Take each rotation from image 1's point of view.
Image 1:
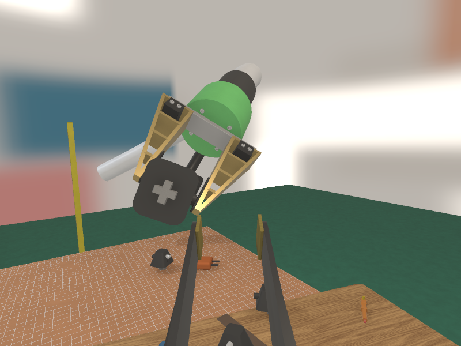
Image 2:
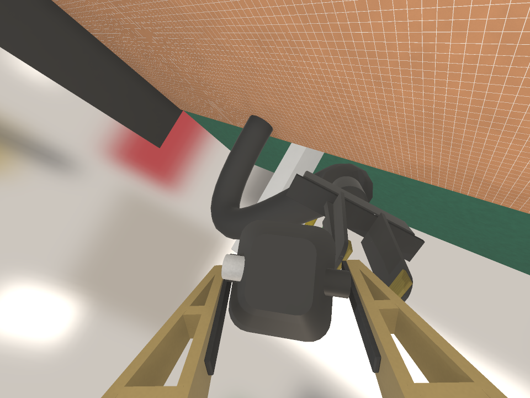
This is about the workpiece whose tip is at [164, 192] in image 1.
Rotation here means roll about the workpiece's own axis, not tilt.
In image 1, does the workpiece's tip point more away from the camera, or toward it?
toward
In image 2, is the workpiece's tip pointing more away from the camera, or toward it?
away
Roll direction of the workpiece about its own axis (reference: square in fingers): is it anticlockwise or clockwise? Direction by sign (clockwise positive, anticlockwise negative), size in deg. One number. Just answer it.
-10.0
